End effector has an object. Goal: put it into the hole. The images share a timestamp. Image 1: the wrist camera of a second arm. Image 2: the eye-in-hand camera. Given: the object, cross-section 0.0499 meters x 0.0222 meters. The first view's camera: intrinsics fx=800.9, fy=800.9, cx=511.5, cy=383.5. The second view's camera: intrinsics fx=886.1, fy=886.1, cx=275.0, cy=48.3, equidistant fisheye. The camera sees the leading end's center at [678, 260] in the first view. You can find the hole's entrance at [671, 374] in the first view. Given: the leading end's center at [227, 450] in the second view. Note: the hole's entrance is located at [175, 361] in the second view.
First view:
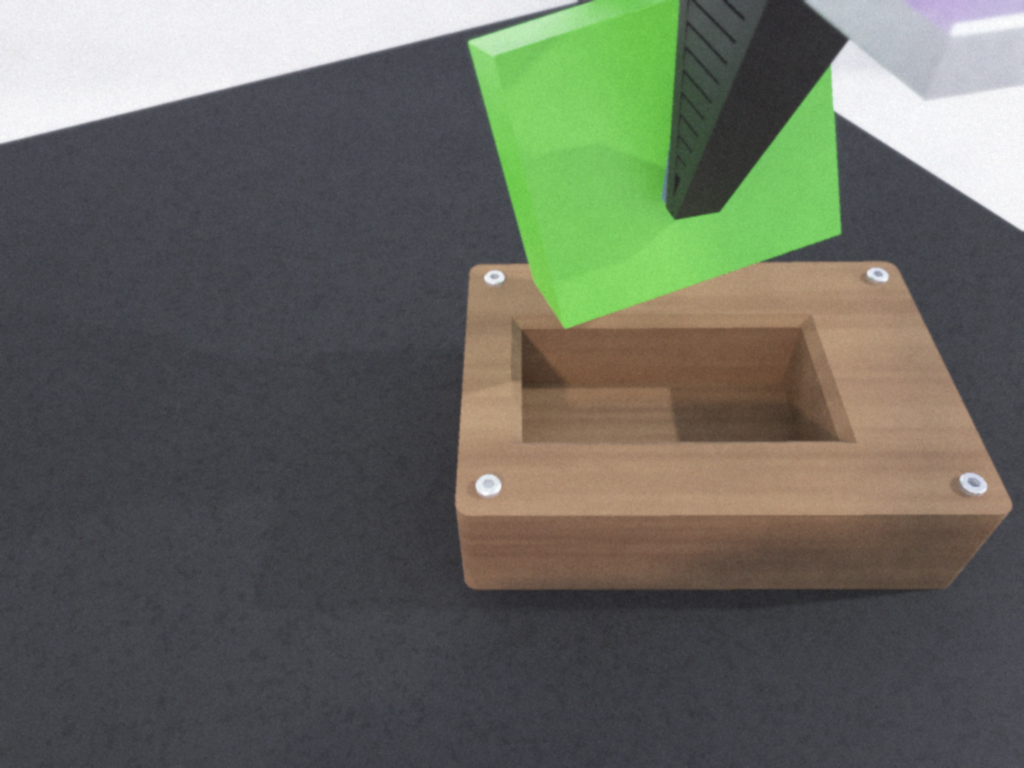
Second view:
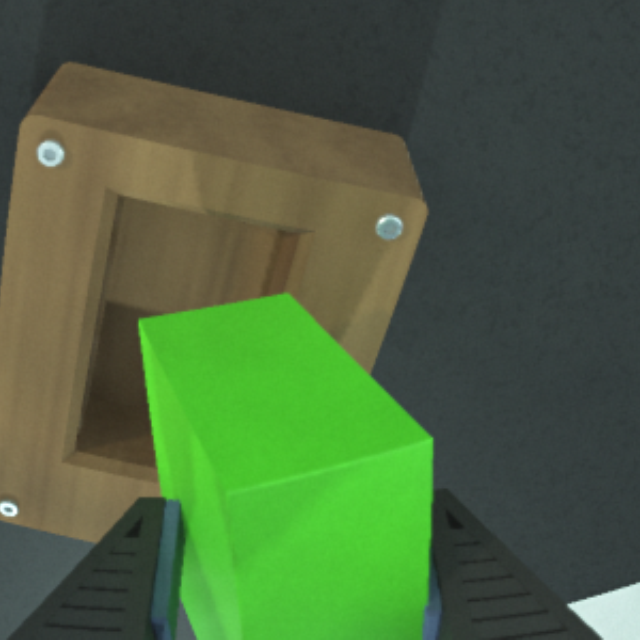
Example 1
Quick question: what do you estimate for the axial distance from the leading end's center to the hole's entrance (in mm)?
19.7
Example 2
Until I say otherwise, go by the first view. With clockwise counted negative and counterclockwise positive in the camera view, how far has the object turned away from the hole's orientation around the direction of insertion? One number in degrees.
+15°
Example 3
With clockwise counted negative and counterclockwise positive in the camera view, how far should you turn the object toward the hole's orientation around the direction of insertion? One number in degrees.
-15°
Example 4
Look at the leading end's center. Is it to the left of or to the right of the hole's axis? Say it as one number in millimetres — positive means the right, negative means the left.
-2.5
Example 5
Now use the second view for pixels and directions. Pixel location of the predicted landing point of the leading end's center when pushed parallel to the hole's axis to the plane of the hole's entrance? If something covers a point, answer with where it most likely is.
[232, 373]
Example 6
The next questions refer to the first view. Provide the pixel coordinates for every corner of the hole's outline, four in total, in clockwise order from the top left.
[521, 321], [803, 320], [842, 434], [521, 435]
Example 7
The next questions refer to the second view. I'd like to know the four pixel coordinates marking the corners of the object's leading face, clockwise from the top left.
[137, 318], [287, 292], [303, 553], [175, 584]
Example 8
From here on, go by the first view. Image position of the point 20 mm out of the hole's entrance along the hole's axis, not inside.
[686, 295]
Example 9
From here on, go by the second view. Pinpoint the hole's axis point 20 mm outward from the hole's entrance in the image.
[163, 439]
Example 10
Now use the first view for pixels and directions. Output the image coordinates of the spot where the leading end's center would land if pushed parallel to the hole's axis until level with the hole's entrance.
[664, 337]
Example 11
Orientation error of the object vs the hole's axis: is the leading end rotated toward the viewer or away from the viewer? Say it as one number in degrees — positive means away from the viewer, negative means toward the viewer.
-12
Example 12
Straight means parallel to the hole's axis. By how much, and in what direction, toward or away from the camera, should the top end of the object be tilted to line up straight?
12° toward the camera
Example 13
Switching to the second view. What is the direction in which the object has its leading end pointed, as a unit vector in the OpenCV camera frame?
[-0.33, -0.11, 0.94]
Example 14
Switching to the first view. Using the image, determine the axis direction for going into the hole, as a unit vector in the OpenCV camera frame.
[0.01, 0.67, 0.74]
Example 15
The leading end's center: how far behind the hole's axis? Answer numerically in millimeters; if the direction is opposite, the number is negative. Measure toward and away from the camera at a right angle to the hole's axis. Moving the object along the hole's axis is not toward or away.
9.6
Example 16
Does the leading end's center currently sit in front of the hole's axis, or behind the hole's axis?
Behind
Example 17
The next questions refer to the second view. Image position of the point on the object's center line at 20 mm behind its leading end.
[270, 523]
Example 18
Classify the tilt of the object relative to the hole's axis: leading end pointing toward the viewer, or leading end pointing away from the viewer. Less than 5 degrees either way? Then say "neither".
Away
